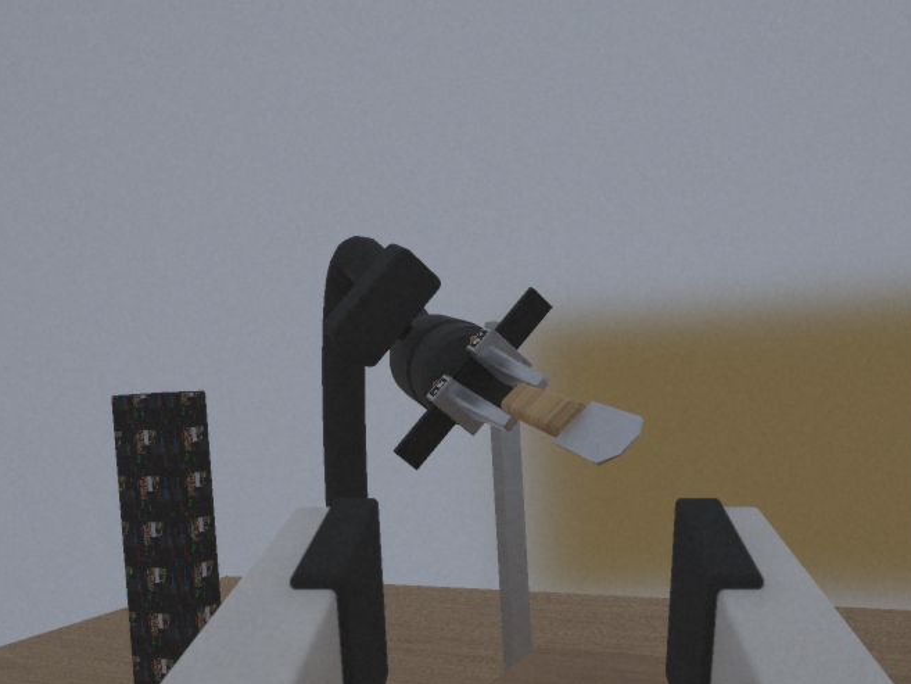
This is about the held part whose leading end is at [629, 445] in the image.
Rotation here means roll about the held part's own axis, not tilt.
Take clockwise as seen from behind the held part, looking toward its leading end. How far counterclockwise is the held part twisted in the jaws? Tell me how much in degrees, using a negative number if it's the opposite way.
6
